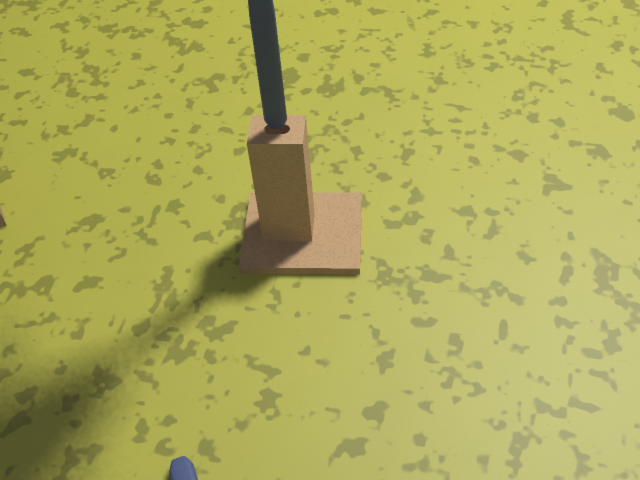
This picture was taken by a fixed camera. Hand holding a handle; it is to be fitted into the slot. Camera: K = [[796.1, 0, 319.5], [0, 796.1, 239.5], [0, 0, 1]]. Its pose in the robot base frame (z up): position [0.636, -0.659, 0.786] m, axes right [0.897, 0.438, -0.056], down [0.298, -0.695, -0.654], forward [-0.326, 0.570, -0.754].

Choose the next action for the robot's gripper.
It's lined up and straight, so guide it straight in.
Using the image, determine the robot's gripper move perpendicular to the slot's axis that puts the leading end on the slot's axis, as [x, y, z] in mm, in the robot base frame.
[-0.2, 0.1, 0.0]
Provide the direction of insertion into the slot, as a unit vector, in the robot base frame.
[0.00, 0.00, -1.00]
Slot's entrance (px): x=276, y=129
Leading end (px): x=276, y=126
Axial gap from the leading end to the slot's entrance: 1.6 mm
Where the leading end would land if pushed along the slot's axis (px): x=276, y=129
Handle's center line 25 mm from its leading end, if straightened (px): x=270, y=77
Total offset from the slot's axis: 0.2 mm
